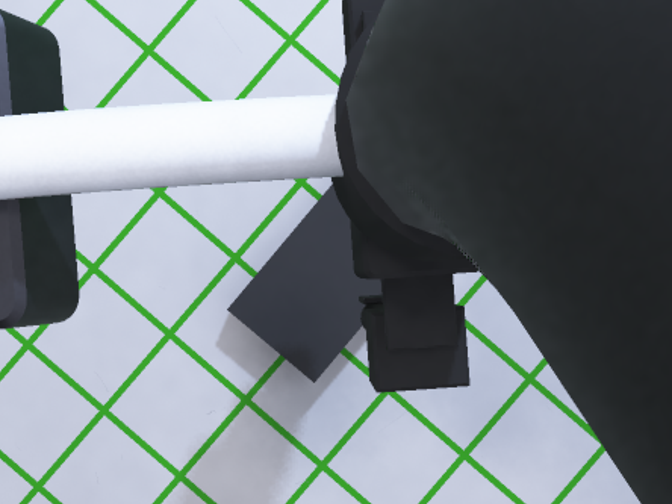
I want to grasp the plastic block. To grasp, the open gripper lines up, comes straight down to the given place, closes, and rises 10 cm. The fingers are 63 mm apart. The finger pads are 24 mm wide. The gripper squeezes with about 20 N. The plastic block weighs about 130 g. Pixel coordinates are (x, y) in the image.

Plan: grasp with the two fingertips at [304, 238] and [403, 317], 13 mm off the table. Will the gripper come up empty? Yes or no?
Yes
